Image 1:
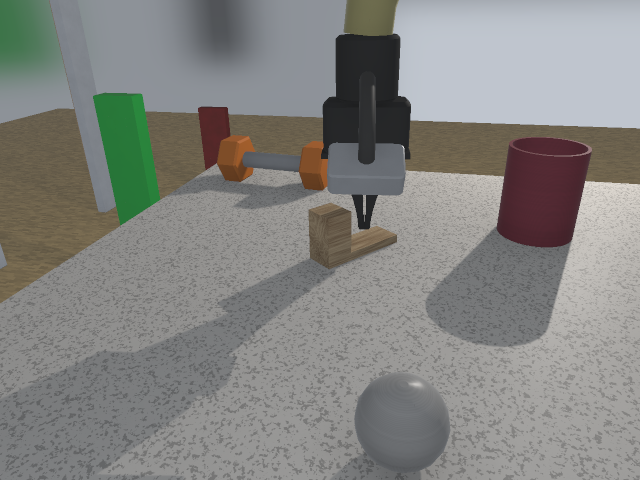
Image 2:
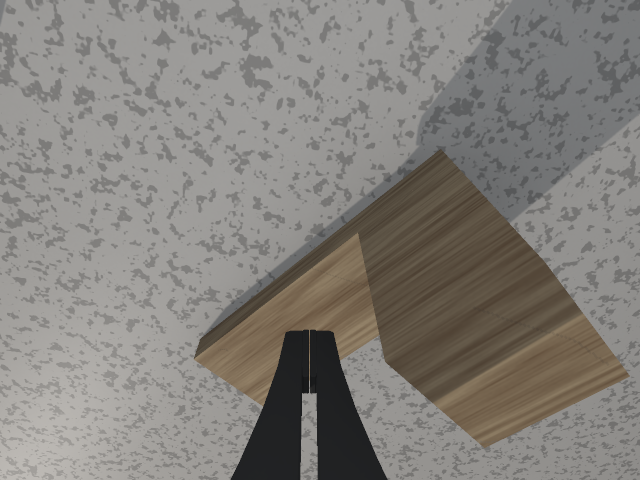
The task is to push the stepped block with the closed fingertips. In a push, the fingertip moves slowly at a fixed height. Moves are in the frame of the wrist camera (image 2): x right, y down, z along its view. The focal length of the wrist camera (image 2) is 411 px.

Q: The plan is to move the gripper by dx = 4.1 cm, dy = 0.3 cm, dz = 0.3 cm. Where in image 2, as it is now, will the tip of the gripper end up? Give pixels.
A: [472, 346]

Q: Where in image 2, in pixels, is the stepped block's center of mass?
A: [406, 293]

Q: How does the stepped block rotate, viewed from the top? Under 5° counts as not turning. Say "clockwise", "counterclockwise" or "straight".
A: counterclockwise
